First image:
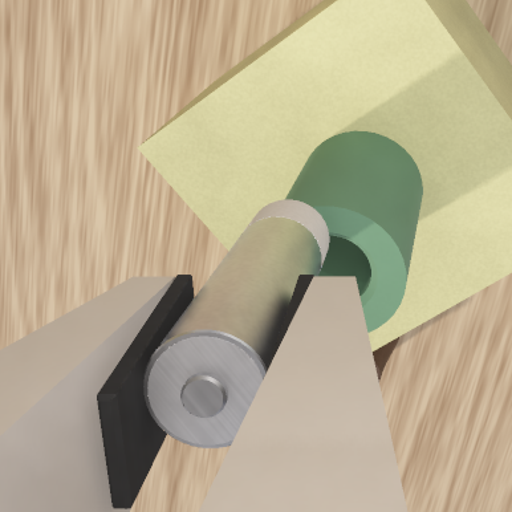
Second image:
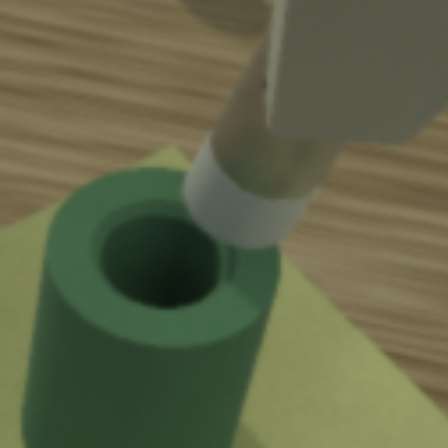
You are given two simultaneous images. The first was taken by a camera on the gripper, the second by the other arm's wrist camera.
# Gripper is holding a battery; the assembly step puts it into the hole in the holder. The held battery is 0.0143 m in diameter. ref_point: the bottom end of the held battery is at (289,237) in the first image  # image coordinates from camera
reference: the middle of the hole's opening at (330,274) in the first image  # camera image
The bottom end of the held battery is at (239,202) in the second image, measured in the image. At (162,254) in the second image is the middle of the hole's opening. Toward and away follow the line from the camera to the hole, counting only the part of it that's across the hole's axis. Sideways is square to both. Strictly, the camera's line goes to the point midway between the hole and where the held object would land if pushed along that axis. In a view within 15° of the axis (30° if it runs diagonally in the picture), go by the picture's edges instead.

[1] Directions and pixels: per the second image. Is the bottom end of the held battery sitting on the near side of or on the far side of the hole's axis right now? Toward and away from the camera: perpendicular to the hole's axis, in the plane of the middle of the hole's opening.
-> far side
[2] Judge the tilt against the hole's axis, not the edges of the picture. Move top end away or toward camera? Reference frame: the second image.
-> away
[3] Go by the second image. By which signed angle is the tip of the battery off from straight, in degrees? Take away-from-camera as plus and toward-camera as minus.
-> +2°
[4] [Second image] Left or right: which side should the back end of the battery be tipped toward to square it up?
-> Left
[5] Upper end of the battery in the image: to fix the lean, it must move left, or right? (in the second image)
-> left
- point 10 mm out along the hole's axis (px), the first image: (318,306)
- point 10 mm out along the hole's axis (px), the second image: (174,199)
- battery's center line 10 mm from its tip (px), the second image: (268,152)
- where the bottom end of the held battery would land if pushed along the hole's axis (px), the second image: (235,217)
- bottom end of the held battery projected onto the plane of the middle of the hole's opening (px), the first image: (293,229)
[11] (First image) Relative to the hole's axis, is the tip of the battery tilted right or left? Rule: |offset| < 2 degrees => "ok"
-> ok
